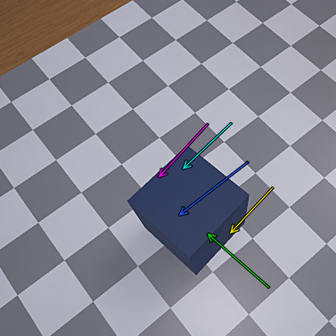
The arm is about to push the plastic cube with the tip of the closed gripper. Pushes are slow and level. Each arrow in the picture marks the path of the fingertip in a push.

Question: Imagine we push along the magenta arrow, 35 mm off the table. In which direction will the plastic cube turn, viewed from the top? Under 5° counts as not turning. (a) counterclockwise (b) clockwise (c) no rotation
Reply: a
